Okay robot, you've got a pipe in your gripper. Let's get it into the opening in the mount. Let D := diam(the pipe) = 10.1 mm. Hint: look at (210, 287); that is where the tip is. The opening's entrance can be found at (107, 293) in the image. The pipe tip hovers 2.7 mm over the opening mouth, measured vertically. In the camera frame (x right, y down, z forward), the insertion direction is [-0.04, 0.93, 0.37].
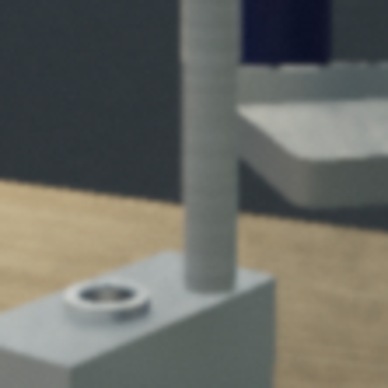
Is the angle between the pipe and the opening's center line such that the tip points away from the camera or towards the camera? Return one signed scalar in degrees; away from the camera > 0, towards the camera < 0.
-1
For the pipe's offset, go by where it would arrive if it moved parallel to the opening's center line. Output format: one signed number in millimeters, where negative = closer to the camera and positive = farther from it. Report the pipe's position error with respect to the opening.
-4.3
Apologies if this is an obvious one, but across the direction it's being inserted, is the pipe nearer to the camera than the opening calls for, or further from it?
nearer
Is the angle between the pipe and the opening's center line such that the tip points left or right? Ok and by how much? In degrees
0 degrees
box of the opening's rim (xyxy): [79, 284, 135, 303]
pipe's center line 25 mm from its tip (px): (210, 158)
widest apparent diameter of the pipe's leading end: 53 px
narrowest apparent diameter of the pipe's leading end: 16 px
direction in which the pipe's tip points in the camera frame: [-0.04, 0.94, 0.35]
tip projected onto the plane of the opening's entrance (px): (210, 300)
